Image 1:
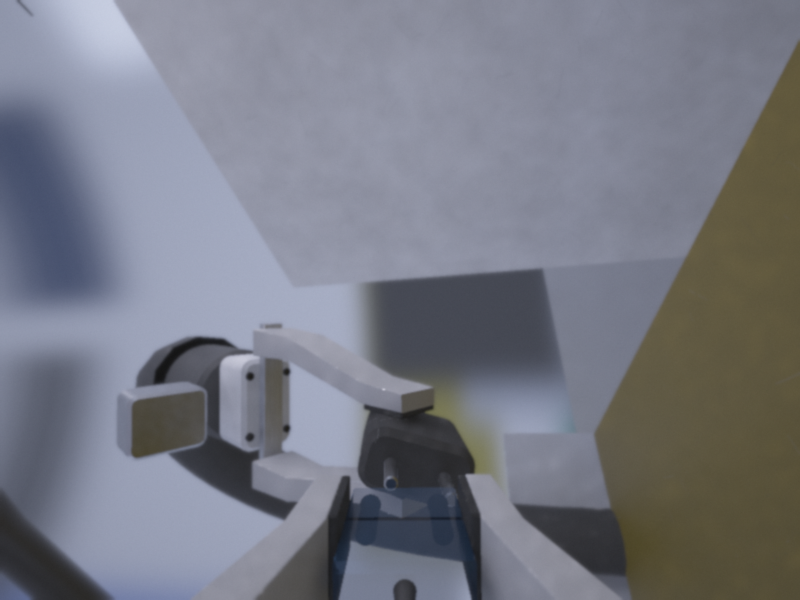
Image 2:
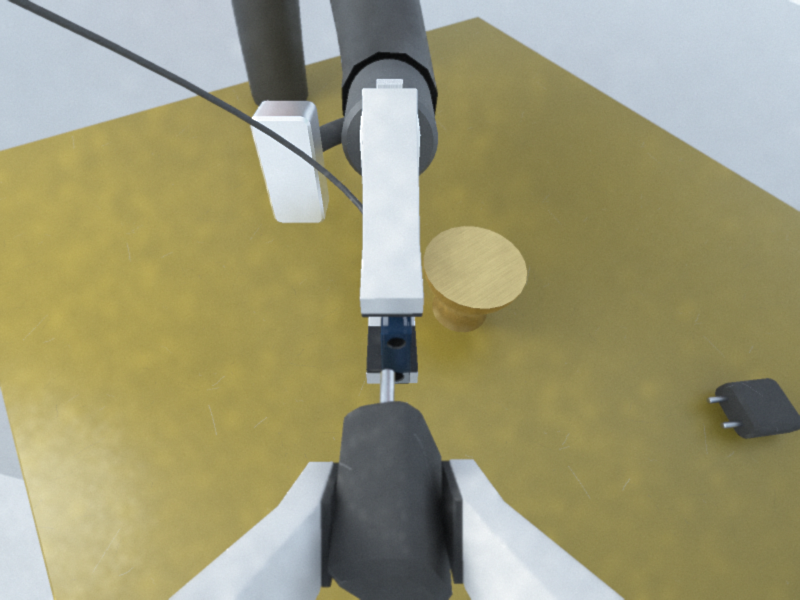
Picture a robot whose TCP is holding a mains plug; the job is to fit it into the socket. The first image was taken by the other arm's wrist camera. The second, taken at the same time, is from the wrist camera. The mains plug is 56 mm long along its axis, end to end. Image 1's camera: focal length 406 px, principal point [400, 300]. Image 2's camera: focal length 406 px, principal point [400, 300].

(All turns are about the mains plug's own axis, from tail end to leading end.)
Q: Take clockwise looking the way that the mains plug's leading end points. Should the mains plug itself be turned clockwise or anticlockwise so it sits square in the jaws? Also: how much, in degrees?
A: clockwise, 16.1°
